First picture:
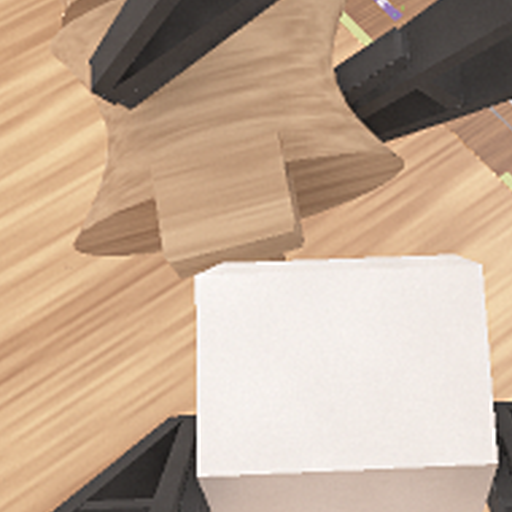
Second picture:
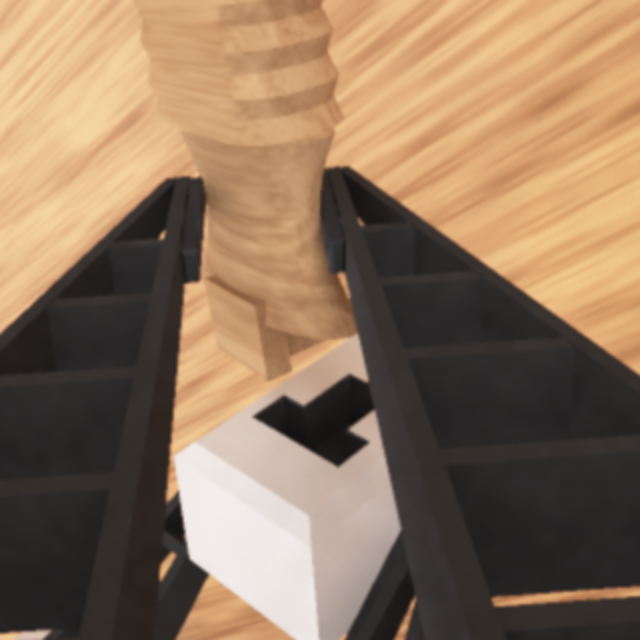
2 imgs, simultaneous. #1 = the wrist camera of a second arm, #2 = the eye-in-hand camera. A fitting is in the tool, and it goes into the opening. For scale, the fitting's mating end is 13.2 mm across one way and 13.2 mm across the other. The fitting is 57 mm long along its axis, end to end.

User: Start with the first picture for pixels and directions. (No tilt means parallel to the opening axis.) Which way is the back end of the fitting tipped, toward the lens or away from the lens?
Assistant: Away from the lens

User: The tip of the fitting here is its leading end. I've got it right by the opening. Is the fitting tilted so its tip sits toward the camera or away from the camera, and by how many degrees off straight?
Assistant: Tip toward the camera, 2°

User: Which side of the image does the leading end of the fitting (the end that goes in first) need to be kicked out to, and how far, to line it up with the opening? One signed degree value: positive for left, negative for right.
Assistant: 8°

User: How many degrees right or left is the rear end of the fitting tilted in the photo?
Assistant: 8° left.

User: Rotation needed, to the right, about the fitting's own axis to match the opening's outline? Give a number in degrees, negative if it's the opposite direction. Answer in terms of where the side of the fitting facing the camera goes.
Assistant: 11
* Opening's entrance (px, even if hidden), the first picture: (337, 332)
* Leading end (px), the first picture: (249, 275)
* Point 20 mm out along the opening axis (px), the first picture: (330, 155)
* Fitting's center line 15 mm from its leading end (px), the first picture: (227, 148)
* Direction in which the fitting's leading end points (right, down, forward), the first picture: [0.19, 0.93, -0.33]
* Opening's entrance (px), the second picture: (333, 411)
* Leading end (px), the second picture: (282, 348)
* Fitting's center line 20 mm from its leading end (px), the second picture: (260, 211)
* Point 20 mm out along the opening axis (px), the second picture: (325, 282)
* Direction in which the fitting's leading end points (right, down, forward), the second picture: [0.15, 0.94, 0.32]
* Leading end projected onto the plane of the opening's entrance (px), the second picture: (286, 387)
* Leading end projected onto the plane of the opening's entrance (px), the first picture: (250, 334)

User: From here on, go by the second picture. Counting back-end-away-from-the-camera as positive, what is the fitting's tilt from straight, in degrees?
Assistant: 7 degrees

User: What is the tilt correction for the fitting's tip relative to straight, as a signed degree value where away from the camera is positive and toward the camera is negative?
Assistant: +7°

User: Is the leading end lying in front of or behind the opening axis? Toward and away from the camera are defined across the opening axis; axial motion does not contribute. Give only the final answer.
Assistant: Behind

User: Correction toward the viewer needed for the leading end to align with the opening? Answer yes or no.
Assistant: Yes

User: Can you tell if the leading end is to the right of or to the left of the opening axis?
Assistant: Left

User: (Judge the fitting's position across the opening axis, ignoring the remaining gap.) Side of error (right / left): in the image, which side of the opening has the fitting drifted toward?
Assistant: Left
